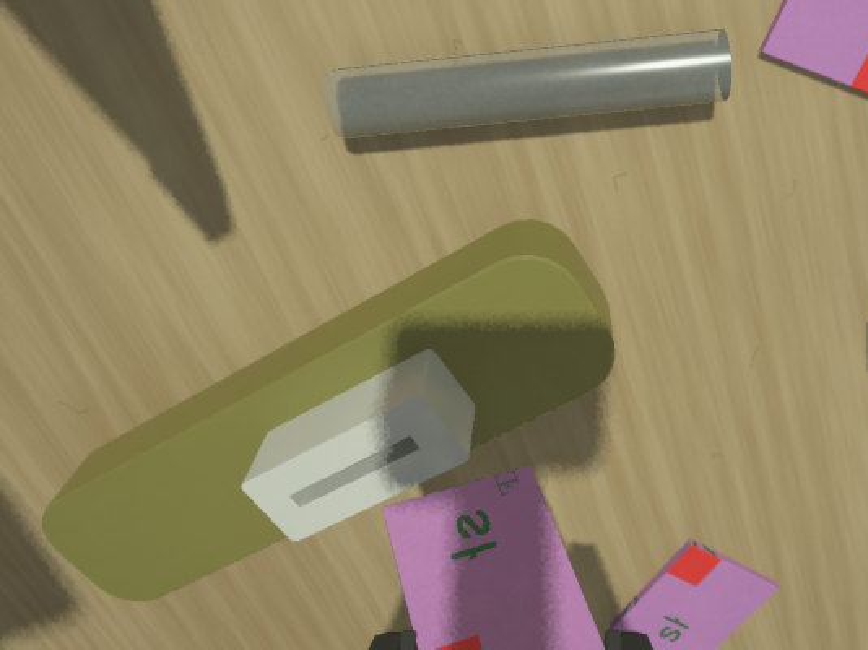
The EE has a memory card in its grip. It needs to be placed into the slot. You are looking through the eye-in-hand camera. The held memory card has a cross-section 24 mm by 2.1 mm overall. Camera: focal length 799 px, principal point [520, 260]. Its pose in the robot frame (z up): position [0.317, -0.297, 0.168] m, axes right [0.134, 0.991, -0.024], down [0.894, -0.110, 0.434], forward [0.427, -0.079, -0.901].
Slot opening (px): [353, 472]
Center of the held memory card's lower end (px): [458, 488]
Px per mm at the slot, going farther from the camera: 4.7
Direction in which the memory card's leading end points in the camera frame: [-0.33, -0.68, 0.65]
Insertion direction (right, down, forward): [0.02, -0.43, 0.90]
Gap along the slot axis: 5.5 mm
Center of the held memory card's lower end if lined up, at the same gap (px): [346, 496]
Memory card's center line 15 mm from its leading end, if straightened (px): [448, 562]
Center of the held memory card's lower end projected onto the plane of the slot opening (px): [461, 464]
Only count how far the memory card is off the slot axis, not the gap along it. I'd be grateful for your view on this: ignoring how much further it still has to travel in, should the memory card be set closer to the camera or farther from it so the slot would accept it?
farther
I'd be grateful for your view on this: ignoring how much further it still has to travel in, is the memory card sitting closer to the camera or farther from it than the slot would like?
closer
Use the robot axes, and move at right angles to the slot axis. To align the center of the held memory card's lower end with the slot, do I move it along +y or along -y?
-y
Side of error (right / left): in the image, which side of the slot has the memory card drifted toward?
Right
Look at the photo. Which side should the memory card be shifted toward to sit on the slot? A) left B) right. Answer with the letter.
A
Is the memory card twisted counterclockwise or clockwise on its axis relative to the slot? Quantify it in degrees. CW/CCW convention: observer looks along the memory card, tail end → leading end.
32° clockwise
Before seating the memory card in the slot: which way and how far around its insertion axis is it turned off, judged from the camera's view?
clockwise 32°
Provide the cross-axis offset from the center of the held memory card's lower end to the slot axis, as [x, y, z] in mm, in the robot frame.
[-0.4, -18.0, 0.0]
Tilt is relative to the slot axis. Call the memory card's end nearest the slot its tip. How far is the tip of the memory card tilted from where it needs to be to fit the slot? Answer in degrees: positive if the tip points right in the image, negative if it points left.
-25°
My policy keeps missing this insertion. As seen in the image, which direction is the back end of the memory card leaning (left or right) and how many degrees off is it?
Right, 25 degrees
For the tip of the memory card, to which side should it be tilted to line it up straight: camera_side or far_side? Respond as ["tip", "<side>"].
["tip", "far_side"]
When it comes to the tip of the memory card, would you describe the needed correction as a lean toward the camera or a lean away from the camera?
Away
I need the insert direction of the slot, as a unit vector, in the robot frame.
[0.00, 0.00, -1.00]
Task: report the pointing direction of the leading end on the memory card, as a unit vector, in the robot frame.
[-0.38, -0.31, -0.87]
